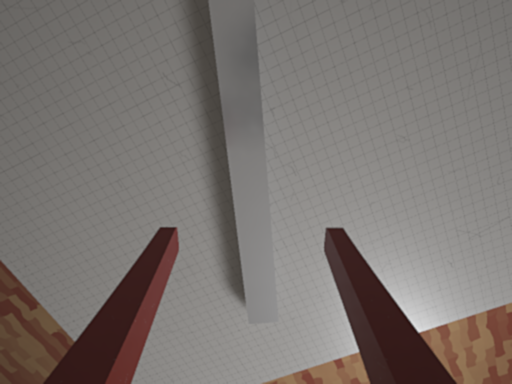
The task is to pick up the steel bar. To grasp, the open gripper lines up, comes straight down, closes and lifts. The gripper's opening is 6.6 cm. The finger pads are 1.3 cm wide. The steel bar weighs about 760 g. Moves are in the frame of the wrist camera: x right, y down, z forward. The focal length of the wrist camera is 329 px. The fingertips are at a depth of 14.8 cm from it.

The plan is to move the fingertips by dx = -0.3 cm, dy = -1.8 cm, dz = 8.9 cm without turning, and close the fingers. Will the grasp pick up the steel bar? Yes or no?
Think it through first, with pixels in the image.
Open fingertips: (203, 195) and (294, 195)
Their height above the table: 1.0 cm
Way in: clear.
The fingers overlap it by 0.7 cm from their tips.
Width at the pads: 2.6 cm
Once gripped, the pads press on it about 5° from head-on.
Weight: about 760 g
Center of mass: (250, 188), 0.4 cm horizontally from the middle of where it's gripped
The pads can hold that.
Answer: Yes

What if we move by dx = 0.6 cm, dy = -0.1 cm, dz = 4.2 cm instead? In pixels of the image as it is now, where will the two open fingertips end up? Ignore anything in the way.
(206, 225) and (320, 225)

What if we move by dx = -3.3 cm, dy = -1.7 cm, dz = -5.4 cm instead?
(19, 204) and (250, 204)

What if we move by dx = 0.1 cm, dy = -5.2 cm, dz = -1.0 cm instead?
(174, 117) and (331, 118)

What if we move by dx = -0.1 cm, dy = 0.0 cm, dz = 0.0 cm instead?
(175, 237) and (321, 237)
